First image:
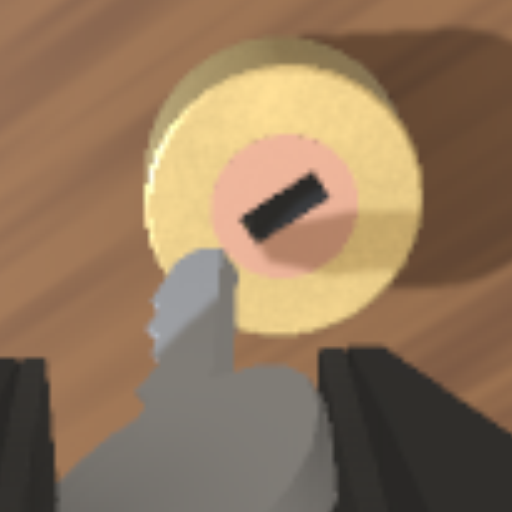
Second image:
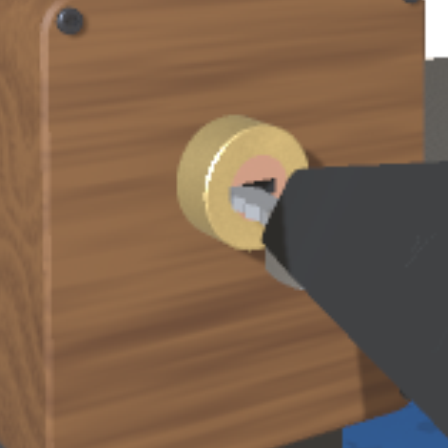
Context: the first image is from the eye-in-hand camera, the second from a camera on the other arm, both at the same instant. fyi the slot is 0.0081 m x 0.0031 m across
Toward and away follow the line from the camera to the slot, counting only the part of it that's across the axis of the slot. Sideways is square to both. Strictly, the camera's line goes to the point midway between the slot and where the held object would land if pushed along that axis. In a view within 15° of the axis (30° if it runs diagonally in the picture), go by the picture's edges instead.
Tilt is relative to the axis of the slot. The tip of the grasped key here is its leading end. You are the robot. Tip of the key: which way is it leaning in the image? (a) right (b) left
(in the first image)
a

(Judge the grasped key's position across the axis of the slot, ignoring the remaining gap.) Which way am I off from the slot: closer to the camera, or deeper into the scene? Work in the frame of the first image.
Deeper into the scene.

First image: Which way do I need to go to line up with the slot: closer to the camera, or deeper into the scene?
Closer to the camera.

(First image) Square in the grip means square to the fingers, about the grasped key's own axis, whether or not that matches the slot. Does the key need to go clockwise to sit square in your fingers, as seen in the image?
Yes

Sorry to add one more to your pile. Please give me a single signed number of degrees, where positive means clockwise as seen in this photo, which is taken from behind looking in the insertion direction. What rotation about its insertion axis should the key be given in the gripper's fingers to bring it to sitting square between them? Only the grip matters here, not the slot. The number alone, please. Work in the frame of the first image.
31

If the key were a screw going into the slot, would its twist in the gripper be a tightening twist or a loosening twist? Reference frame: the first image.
It would be a loosening twist of 31 degrees.

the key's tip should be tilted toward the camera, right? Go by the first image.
no

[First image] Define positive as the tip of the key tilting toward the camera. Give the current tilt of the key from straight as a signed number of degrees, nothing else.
3

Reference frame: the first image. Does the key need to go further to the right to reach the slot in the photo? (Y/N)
Y

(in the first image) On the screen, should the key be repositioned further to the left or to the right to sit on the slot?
It should be repositioned further to the right.

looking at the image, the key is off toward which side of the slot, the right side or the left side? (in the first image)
the left side
